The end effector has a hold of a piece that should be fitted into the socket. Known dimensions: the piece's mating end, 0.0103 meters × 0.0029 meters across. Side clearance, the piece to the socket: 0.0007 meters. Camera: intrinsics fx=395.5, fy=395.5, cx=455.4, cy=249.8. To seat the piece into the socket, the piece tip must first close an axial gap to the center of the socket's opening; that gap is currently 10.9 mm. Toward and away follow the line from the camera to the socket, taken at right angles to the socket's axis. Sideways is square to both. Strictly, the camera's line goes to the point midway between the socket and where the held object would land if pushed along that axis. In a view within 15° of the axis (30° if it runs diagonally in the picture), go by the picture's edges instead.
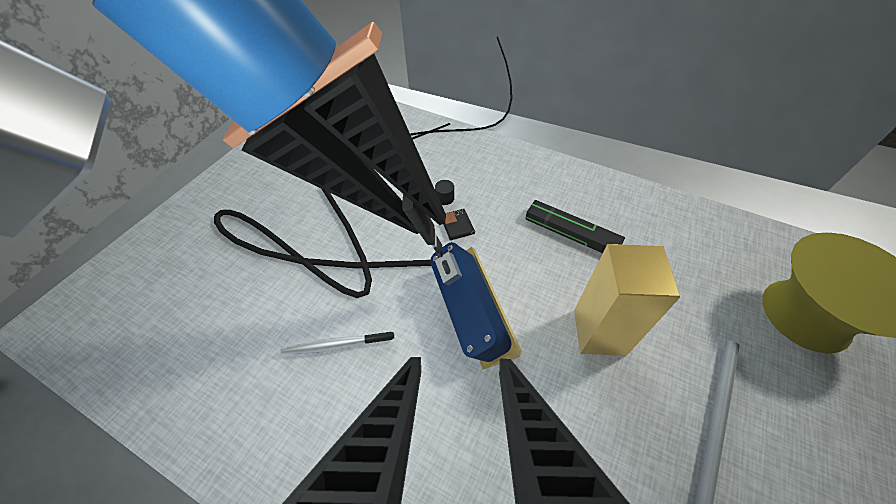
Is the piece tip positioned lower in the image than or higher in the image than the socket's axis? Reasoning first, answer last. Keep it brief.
Tip at (440, 251), socket at (445, 267)
Gap along the axis ≈ 10.9 mm
Pushed straight in, it lands at (449, 256)
Its miss has a component of 10.9 px up in the image
Scale that way ≈ 1.45 px/mm
Offset = 10.9 / 1.45 = 7.5 mm
=> Higher
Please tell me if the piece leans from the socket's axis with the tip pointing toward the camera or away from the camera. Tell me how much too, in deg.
Away, 9°
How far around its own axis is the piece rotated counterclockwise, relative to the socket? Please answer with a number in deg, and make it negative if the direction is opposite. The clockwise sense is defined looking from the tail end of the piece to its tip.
-17
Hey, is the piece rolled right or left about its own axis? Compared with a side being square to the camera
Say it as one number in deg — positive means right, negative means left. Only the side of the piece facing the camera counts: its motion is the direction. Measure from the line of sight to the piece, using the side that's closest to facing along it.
-25
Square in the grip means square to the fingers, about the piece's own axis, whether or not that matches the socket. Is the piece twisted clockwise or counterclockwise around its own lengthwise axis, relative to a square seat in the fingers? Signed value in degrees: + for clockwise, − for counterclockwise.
-1
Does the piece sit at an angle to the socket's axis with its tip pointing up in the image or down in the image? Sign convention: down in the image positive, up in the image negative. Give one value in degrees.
15
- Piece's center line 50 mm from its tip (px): (414, 207)
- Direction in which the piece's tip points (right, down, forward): [0.27, 0.50, 0.82]
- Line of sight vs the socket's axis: 39°
